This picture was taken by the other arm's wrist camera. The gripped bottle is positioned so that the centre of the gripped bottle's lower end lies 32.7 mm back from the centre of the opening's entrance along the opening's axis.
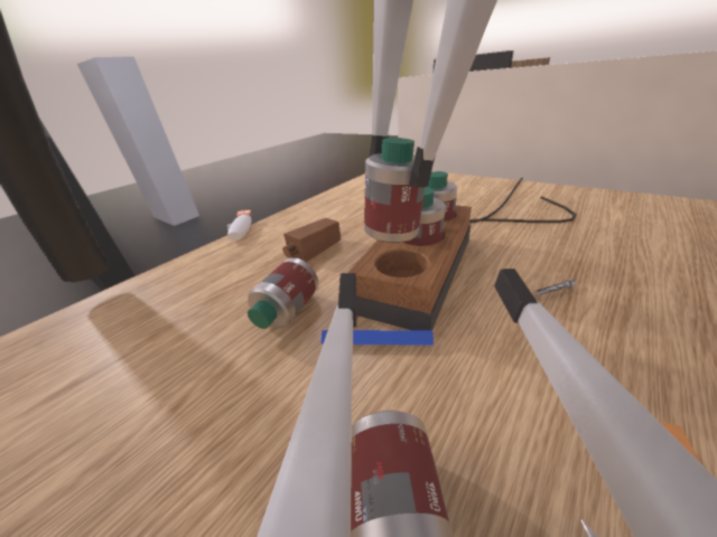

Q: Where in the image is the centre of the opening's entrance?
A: (401, 262)

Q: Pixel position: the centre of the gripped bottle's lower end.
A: (390, 231)

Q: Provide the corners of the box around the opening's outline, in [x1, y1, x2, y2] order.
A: [375, 249, 427, 276]

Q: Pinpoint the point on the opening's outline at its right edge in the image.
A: (427, 261)

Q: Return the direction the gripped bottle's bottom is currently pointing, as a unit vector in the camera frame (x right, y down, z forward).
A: [-0.03, 0.82, 0.57]

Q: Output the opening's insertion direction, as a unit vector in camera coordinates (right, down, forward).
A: [0.08, 0.83, 0.56]

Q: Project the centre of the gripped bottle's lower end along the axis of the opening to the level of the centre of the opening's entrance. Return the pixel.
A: (391, 265)

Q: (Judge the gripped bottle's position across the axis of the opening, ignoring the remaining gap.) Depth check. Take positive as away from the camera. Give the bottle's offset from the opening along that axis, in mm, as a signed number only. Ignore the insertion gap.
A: -5.9

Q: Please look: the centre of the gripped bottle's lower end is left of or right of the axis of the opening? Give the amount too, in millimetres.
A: 8.4 mm left

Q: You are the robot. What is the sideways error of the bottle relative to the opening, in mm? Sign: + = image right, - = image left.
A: -8.4 mm

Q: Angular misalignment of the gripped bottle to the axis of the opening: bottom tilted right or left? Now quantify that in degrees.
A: 6° left

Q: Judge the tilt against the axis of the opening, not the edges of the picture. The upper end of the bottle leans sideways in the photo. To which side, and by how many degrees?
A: Right, 6°
